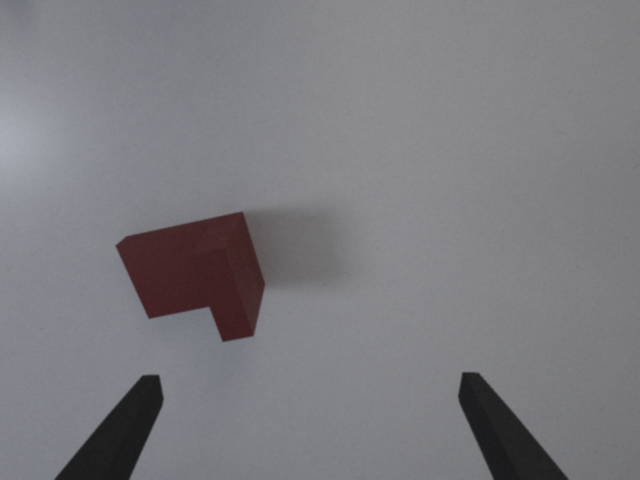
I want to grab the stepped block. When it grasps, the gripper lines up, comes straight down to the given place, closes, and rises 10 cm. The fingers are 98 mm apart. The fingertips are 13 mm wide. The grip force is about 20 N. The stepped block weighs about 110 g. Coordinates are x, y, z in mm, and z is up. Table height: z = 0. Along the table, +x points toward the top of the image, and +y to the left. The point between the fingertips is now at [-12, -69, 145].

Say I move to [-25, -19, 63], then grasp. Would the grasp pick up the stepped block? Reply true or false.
false
